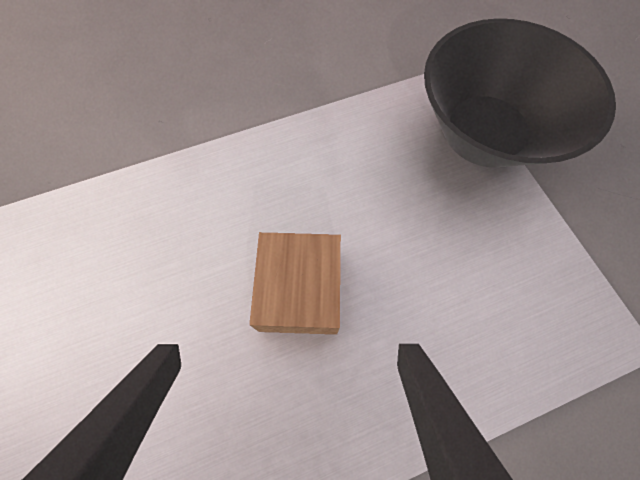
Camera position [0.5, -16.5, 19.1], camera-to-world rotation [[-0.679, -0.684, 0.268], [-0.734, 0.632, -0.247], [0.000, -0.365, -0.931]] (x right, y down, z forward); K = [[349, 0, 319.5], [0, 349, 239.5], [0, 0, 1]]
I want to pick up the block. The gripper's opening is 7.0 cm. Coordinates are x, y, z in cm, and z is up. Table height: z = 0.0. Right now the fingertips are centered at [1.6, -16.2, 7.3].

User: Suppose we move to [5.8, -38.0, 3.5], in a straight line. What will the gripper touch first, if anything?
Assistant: The bowl

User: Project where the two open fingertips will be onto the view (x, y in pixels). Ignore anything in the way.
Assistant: [462, 49] and [577, 49]

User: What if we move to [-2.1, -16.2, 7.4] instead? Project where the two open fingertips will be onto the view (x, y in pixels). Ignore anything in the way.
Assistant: [251, 454] and [494, 453]
